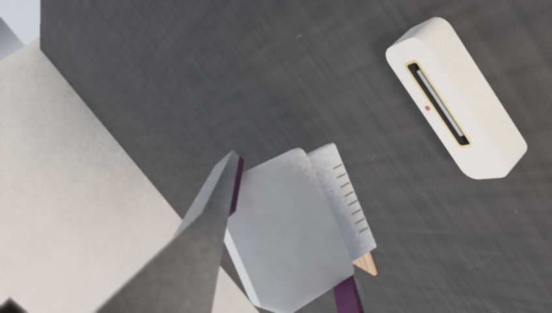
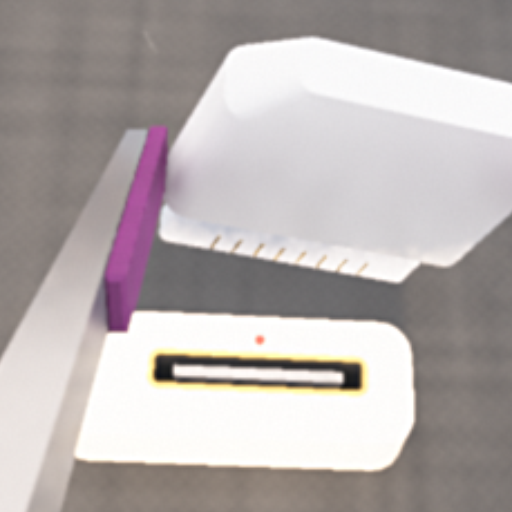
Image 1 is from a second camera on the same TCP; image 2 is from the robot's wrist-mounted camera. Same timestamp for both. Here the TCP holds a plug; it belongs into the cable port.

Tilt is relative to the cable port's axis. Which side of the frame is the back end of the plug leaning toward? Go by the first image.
Left

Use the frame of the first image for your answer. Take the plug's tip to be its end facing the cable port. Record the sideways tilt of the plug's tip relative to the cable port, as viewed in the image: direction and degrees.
Right, 14°

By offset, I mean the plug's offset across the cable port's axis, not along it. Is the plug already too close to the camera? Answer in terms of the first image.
Yes

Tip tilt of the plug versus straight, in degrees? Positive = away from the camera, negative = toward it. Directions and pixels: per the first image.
+7°
